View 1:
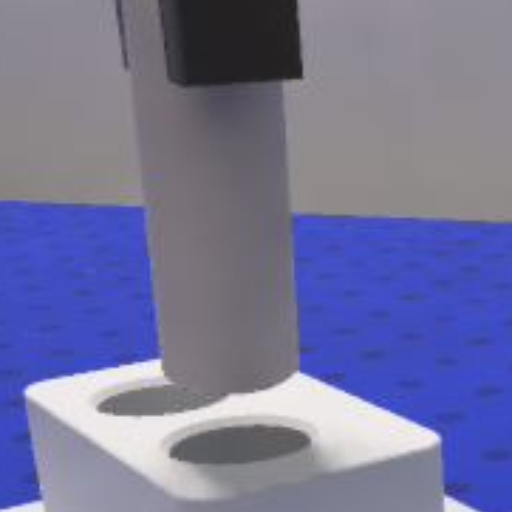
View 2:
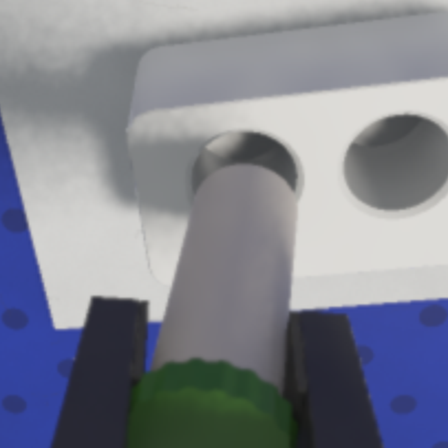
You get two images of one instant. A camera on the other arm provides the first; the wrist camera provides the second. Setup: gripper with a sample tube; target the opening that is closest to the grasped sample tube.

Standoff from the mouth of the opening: 10.4 mm
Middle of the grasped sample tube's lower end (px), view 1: (231, 372)
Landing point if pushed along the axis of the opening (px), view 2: (244, 182)
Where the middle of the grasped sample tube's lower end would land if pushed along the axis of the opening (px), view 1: (239, 438)
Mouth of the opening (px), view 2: (244, 182)
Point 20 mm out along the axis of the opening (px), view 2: (246, 234)
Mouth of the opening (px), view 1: (239, 438)
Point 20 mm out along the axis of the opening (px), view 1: (224, 309)
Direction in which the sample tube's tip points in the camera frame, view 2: [0.18, -0.58, 0.79]
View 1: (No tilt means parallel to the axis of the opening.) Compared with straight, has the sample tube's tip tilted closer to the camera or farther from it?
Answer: Farther from the camera.
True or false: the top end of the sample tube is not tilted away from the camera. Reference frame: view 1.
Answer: True
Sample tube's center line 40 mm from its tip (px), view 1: (208, 95)
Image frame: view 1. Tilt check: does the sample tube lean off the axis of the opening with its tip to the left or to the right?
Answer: Left
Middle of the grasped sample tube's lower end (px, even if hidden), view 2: (245, 208)
